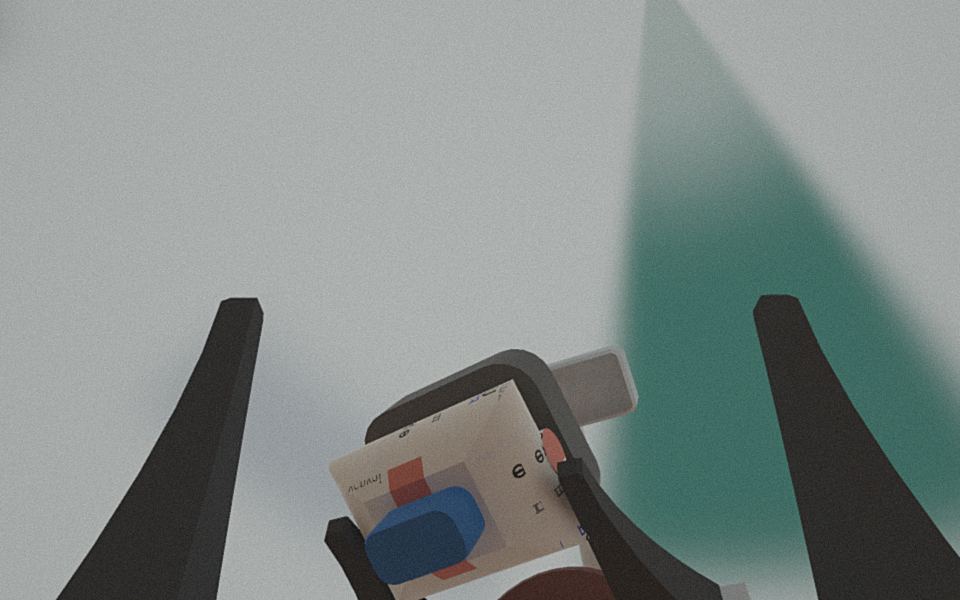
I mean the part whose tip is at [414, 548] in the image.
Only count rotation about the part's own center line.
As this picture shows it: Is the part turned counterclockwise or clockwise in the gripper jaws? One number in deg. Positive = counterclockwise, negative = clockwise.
9
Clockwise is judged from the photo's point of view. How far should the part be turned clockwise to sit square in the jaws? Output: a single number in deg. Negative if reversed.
9
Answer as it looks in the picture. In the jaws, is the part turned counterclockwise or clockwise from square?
Counterclockwise
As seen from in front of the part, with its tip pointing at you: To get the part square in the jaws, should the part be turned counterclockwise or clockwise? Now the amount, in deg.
Clockwise, 9 degrees
